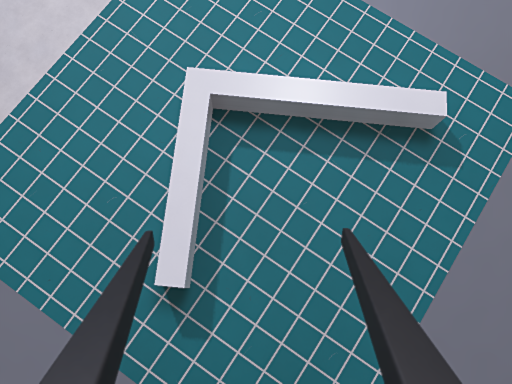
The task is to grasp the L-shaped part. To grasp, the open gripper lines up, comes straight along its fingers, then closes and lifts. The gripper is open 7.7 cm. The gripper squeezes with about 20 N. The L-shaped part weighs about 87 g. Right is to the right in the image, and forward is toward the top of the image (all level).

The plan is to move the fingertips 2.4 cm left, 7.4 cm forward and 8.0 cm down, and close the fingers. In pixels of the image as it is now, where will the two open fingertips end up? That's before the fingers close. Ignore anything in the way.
[152, 137] and [271, 136]

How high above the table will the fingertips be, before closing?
0.3 cm

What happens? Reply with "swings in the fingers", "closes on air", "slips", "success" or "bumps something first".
success

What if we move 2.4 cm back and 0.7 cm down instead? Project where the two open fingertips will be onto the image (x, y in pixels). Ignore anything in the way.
[154, 297] and [340, 294]

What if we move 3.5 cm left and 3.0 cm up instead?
[27, 226] and [258, 223]

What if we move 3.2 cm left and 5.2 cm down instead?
[115, 248] and [259, 246]

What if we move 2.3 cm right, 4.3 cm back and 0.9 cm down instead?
[209, 347] and [398, 343]

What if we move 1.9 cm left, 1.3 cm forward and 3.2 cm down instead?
[131, 218] and [287, 216]

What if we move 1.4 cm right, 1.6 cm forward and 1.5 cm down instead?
[194, 206] and [363, 204]

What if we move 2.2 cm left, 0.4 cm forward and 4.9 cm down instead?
[133, 241] and [278, 239]

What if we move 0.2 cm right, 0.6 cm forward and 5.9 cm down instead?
[183, 239] and [321, 237]
